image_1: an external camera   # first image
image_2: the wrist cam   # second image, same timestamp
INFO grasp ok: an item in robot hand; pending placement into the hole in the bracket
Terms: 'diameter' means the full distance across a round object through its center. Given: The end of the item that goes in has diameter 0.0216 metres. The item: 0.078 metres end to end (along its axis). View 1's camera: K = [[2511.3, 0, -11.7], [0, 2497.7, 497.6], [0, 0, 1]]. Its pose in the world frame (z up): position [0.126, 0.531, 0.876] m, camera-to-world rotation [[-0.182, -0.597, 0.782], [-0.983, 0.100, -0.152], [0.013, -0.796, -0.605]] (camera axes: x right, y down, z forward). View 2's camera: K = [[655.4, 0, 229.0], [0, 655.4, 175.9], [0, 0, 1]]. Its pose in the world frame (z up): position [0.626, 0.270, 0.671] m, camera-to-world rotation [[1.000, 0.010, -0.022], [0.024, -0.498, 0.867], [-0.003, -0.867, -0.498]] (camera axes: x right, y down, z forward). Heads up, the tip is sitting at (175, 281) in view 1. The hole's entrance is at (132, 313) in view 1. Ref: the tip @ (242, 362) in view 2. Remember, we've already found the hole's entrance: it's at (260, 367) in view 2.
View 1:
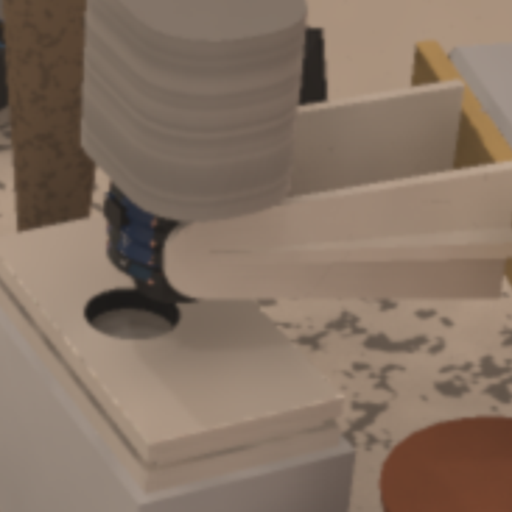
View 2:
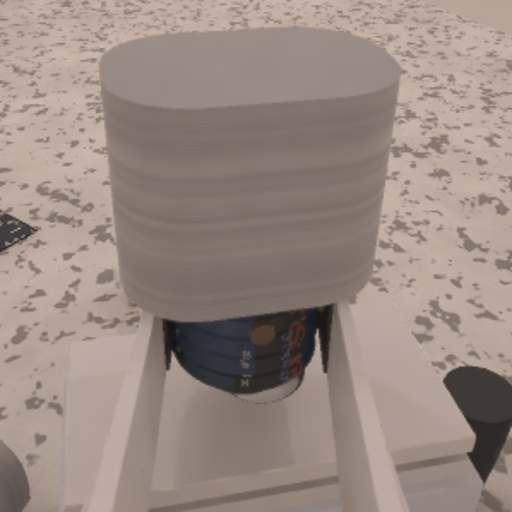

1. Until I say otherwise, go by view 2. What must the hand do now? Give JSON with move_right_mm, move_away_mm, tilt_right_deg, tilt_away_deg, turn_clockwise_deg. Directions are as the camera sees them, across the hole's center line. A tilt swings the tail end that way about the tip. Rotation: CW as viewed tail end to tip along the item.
{"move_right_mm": 4.5, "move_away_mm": 9.4, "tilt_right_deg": 0, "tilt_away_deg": 0, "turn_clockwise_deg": 0}
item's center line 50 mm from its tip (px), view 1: (188, 97)
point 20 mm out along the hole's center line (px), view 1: (136, 244)
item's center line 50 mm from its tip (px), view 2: (246, 190)
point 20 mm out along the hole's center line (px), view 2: (261, 311)
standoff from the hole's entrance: 11.4 mm
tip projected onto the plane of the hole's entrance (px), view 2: (242, 394)
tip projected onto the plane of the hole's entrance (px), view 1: (173, 320)

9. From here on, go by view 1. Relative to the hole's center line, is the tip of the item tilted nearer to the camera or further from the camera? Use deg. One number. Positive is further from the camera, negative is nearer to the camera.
-0.4

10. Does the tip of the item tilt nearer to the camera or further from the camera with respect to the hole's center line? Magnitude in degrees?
nearer, 0.4 deg
